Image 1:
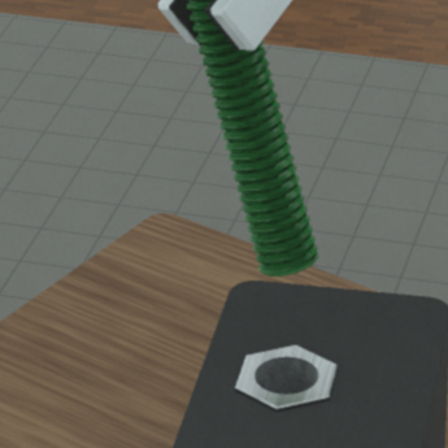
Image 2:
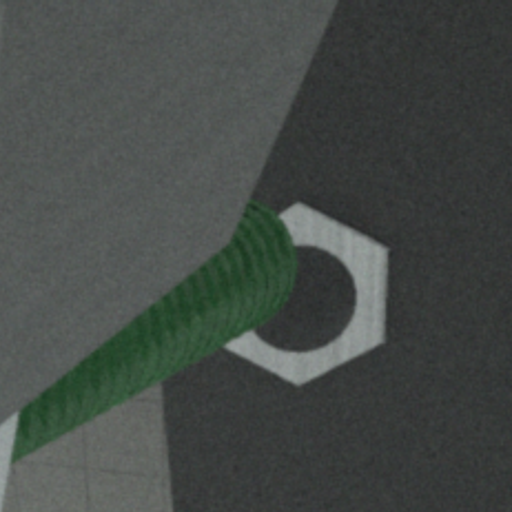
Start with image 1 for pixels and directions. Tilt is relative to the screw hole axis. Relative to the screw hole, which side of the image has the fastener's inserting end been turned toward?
Right

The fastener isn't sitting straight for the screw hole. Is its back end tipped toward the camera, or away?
Away

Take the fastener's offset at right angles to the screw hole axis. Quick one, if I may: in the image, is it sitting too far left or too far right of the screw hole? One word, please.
right

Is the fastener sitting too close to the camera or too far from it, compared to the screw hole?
Too far

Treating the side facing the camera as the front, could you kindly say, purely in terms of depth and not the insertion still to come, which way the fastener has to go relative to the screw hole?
Toward the front
